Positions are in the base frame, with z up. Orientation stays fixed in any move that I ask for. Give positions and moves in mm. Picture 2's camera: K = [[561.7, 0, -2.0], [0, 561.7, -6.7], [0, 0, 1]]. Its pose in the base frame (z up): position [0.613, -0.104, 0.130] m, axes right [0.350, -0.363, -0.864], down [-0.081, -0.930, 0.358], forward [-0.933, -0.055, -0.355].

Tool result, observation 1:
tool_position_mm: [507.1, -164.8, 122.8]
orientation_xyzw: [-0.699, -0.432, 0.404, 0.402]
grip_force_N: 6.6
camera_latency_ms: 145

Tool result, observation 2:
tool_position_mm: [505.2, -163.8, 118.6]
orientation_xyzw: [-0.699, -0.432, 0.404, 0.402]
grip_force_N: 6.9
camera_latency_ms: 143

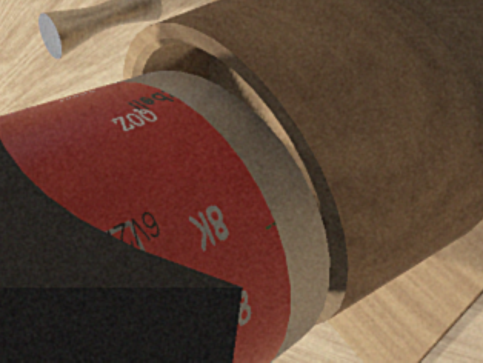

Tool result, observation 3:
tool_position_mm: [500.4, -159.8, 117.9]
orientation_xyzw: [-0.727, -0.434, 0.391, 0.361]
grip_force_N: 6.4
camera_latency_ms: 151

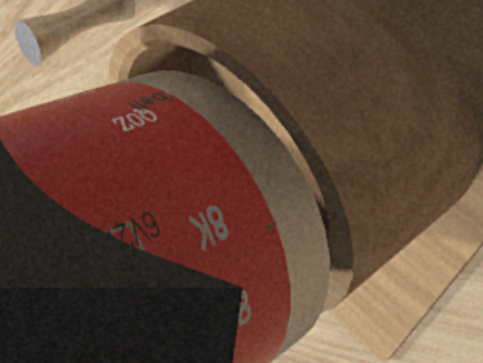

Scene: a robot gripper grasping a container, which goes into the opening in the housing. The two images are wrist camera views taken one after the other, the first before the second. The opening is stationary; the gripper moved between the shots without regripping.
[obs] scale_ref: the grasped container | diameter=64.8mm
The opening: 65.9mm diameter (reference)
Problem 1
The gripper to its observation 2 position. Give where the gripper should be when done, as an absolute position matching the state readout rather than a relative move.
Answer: [505.2, -163.8, 118.6]
